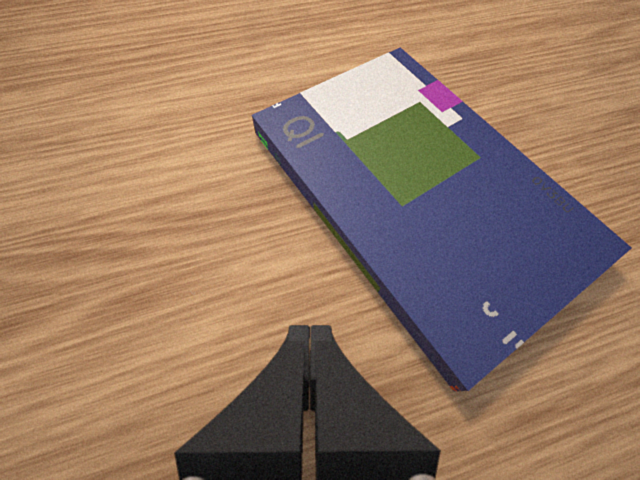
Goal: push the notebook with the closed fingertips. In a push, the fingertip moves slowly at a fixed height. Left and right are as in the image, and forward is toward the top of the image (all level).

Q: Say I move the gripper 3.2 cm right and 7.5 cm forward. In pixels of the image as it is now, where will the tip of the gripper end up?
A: (386, 157)

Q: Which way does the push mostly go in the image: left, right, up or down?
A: up

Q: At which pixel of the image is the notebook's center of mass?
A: (421, 184)

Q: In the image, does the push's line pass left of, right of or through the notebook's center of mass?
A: Left of it

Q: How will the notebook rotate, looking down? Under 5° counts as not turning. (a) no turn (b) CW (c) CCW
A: b
